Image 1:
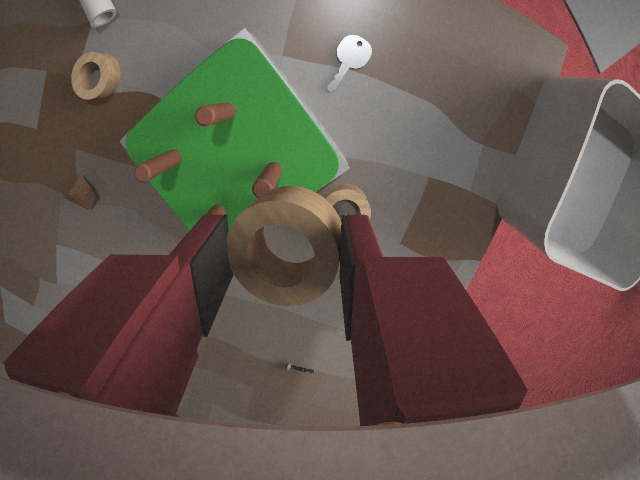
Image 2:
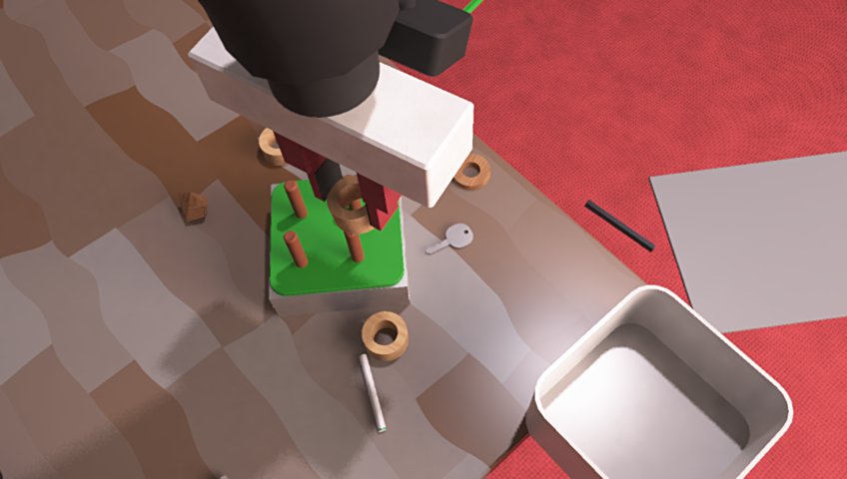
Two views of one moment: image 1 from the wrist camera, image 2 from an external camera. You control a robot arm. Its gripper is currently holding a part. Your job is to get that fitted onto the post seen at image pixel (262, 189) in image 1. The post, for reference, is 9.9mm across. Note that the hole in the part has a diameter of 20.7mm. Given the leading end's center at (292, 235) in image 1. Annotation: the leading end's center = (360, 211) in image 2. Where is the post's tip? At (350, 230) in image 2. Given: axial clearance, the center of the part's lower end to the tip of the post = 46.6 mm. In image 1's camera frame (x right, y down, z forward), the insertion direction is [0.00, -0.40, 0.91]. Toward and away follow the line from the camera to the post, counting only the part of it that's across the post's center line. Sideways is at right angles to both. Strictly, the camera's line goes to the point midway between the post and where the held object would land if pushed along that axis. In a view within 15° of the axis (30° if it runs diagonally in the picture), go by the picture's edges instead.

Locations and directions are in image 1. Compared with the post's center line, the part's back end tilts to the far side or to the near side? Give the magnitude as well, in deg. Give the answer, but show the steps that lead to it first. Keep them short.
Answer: Leading end at (292, 235)
10 mm back along its center line: (285, 247)
If it were straight, that would be at (290, 247)
The difference has a component of 1.7 px to the far side
At about 2.92 px/mm, that's 1.7 / 2.92 = 0.6 mm
Its back end leans asin(0.6 / 10) = 3° that way, so its leading end points to the near side
Answer: 3° to the far side

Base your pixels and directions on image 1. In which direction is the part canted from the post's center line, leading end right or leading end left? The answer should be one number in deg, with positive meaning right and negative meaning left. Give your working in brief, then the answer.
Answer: Leading end at (292, 235)
10 mm back along its center line: (285, 247)
If it were straight, that would be at (290, 247)
The difference has a component of 4.5 px left
At about 3.2 px/mm, that's 4.5 / 3.2 = 1.4 mm
Its back end leans asin(1.4 / 10) = 8° that way, so its leading end points right
Answer: 8

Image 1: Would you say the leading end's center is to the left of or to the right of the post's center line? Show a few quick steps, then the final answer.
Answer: Leading end at (292, 235), post at (262, 189)
Gap along the axis ≈ 46.6 mm
Pushed straight on, it lands at (299, 196)
Its miss has a component of 37.9 px right
Scale that way ≈ 2.17 px/mm
Offset = 37.9 / 2.17 = 17.5 mm
Answer: Right
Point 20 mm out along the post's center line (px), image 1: (254, 202)
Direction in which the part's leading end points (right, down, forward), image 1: [0.15, -0.40, 0.90]
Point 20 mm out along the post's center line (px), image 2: (346, 216)
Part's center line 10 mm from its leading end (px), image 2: (356, 202)
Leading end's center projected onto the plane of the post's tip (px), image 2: (368, 244)

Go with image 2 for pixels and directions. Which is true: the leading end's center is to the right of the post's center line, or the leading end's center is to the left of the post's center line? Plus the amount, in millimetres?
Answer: 9.6 mm right

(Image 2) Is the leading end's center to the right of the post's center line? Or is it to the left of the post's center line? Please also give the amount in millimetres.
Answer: 9.6 mm right

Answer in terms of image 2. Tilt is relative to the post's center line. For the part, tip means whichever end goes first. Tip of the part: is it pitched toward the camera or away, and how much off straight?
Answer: Toward, 6°
